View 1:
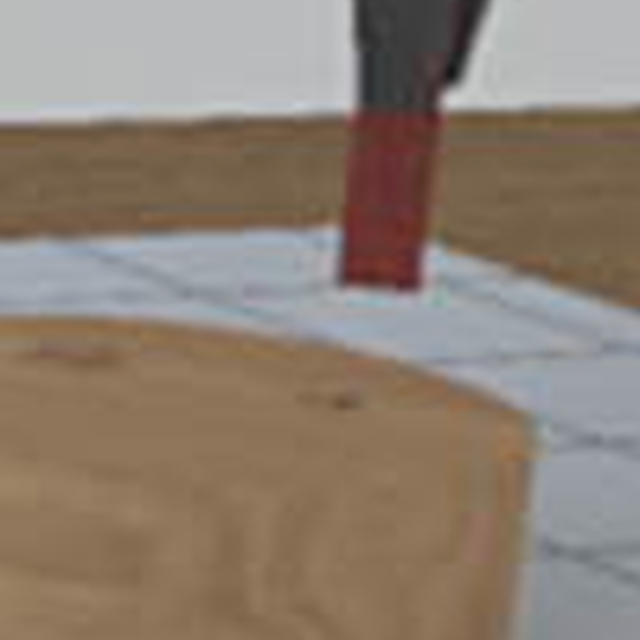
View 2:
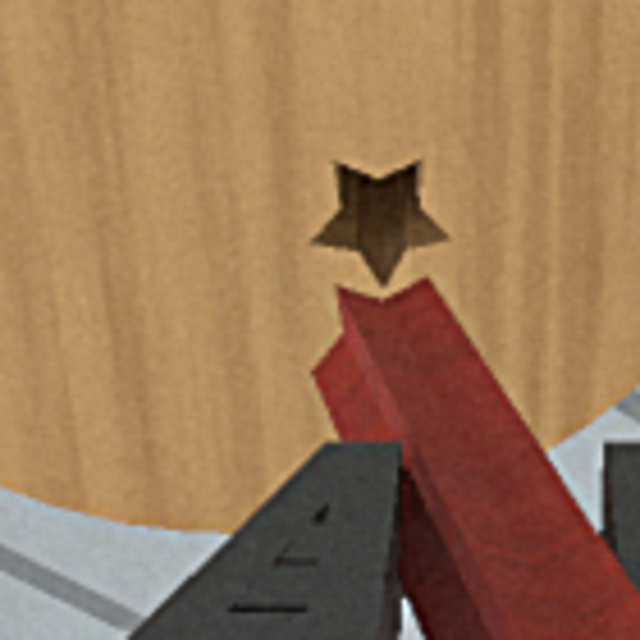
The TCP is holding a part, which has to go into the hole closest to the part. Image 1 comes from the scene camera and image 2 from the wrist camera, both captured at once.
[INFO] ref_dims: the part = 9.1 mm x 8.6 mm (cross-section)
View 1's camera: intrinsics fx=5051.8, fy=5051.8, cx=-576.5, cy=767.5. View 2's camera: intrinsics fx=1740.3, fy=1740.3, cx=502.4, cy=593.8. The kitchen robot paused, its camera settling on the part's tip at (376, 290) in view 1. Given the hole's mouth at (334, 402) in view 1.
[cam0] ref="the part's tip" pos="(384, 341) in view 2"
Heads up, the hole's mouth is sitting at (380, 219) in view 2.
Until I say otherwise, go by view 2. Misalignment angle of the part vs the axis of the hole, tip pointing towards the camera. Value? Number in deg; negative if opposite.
-3

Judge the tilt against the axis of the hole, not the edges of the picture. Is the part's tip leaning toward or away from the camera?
It's leaning away from the camera.

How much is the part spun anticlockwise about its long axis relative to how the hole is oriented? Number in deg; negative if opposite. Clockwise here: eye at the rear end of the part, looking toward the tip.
0

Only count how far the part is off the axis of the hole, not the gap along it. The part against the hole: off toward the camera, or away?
away

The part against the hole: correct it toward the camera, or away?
toward the camera
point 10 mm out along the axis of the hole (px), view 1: (346, 311)
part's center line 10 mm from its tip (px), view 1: (387, 197)
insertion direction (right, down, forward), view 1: [-0.07, 0.95, 0.30]
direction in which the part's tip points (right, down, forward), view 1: [-0.10, 0.99, 0.12]
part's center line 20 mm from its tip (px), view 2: (459, 480)
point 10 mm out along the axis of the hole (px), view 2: (382, 278)
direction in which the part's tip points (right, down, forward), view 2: [-0.25, -0.47, 0.85]
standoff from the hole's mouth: 12.8 mm
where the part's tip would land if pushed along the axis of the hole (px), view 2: (381, 260)
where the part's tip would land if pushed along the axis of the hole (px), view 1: (360, 407)

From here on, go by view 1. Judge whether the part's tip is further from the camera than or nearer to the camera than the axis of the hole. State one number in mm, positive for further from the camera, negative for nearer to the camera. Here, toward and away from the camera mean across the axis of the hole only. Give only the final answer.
-0.8

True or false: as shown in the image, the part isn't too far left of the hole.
True
